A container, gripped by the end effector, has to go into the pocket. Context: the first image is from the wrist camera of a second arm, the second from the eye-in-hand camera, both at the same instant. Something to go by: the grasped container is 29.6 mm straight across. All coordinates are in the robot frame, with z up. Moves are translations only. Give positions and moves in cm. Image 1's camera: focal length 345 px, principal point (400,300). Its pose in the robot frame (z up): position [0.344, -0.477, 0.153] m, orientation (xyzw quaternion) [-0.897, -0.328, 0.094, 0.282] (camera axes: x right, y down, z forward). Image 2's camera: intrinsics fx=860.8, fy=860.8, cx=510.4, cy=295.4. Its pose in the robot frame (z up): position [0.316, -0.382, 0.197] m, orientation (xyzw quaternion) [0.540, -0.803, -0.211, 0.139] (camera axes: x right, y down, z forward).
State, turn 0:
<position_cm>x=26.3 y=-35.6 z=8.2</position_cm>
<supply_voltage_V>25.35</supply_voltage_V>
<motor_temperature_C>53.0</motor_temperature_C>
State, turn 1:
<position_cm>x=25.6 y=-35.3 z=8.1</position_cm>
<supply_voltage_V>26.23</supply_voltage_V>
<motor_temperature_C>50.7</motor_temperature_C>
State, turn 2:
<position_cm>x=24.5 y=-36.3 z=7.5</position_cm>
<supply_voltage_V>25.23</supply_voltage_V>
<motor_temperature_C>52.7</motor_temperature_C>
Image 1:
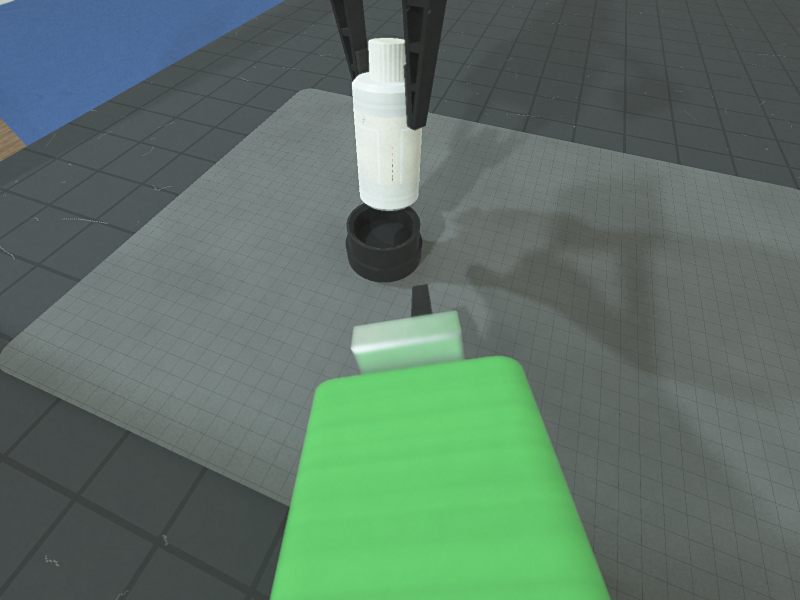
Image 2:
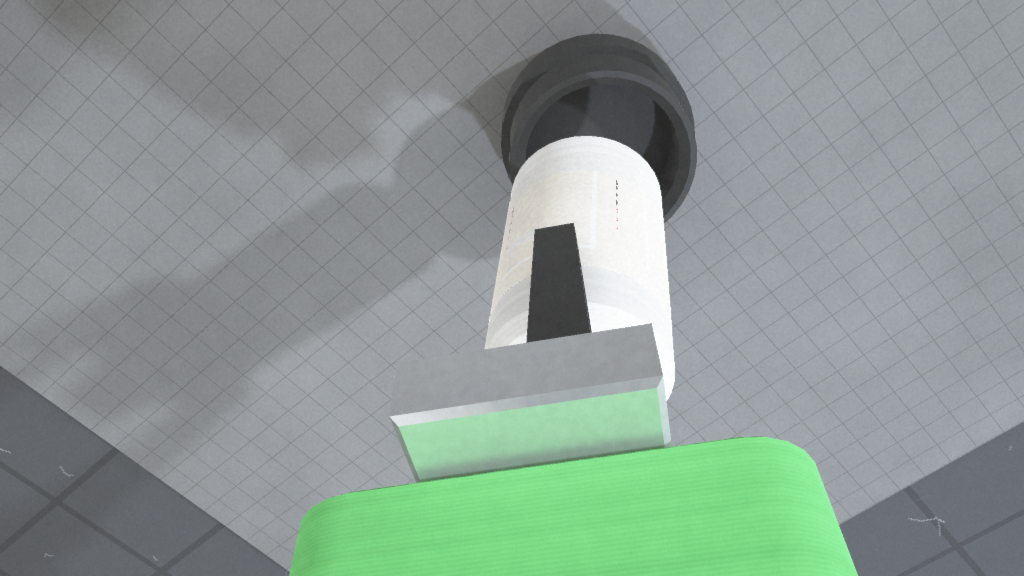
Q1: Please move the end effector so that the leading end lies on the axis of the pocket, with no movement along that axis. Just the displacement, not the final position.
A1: x=0.0 y=-0.5 z=0.0
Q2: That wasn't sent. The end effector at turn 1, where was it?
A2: x=25.6 y=-35.3 z=8.1
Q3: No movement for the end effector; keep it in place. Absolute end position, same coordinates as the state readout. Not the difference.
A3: x=24.5 y=-36.3 z=7.5
